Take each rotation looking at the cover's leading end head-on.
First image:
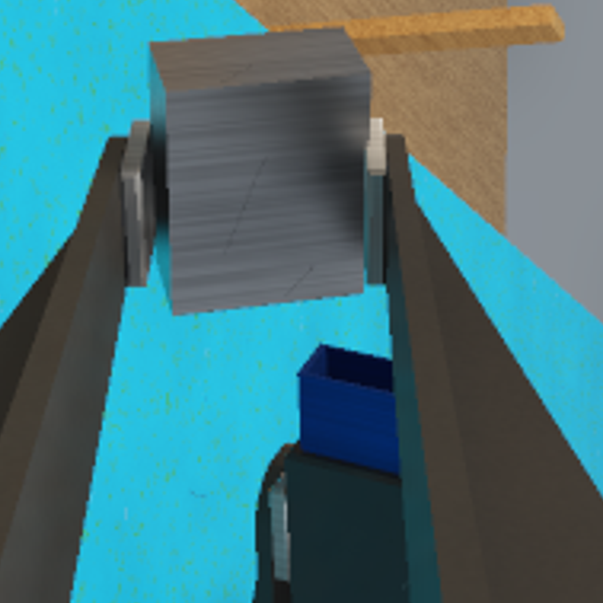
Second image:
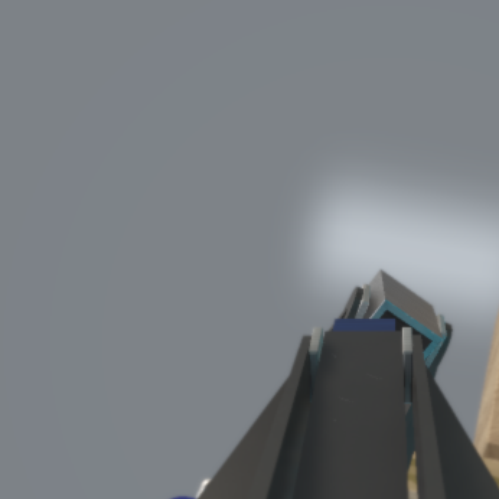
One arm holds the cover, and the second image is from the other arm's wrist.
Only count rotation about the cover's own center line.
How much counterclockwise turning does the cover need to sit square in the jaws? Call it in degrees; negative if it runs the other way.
13
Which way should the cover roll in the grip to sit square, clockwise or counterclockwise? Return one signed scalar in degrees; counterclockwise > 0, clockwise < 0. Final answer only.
13
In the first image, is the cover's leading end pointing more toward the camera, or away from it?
away
